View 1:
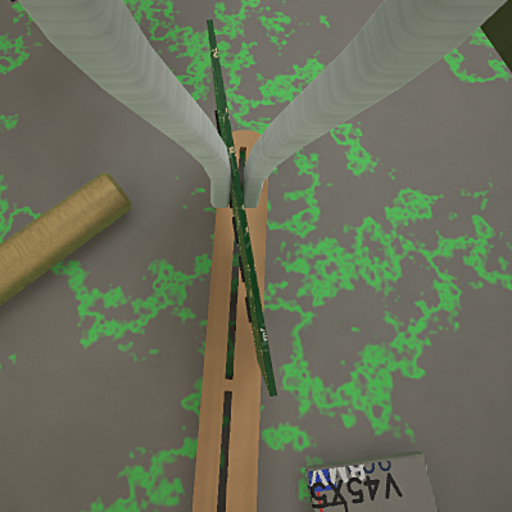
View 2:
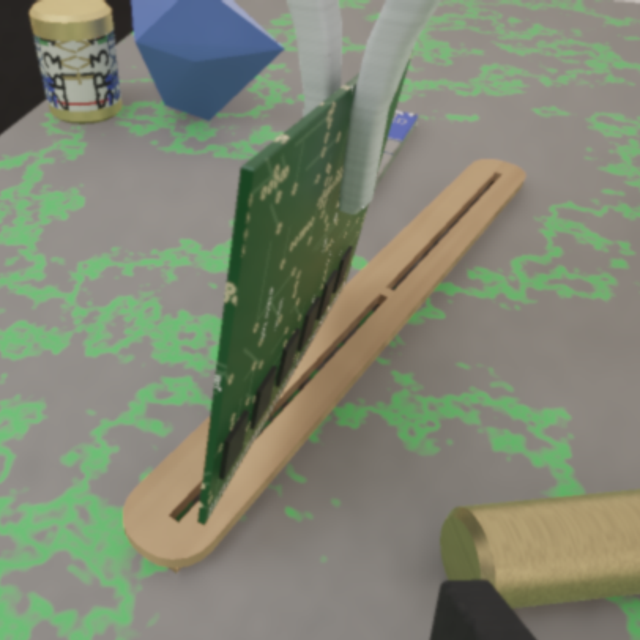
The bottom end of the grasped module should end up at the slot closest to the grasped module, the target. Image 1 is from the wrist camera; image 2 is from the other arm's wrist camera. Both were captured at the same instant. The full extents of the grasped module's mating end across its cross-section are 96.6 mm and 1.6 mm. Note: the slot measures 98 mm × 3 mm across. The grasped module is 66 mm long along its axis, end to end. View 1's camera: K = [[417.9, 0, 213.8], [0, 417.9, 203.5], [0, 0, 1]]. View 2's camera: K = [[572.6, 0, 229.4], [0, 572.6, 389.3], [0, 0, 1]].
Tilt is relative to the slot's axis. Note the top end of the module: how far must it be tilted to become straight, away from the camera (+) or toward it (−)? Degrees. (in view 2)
-5°
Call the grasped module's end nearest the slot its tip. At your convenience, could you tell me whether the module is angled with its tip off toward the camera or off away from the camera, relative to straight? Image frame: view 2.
Toward
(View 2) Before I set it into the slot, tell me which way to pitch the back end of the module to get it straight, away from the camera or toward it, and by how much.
Toward the camera by 5°
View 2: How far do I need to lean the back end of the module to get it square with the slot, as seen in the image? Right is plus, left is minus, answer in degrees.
-5°
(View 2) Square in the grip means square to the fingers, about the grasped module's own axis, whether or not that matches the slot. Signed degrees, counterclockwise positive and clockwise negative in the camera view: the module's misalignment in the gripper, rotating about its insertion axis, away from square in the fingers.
8°
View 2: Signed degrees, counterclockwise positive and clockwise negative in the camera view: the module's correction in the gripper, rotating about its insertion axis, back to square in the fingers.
-8°
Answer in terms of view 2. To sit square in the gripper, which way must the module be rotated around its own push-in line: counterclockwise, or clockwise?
It must be rotated clockwise, by 8 degrees.
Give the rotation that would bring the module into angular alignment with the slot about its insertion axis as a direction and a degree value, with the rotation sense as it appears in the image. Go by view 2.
clockwise 13 deg
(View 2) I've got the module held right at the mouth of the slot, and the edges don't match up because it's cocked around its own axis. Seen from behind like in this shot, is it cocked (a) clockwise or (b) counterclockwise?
b
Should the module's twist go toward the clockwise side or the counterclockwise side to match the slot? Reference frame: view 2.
clockwise
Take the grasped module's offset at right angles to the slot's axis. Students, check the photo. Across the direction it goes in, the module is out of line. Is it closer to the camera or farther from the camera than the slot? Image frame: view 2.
Closer
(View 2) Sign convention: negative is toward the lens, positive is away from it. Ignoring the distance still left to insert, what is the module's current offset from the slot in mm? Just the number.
-4.8
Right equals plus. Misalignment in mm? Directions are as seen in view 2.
-2.5 mm
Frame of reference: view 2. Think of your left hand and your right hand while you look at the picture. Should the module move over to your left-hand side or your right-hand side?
It should move over to the right-hand side.
